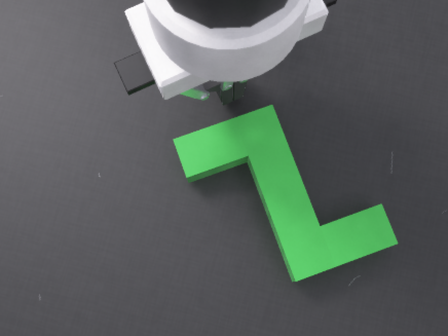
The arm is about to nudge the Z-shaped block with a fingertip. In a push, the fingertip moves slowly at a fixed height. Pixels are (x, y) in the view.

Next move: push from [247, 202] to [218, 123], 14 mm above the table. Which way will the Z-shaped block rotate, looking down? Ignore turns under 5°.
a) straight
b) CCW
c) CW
c
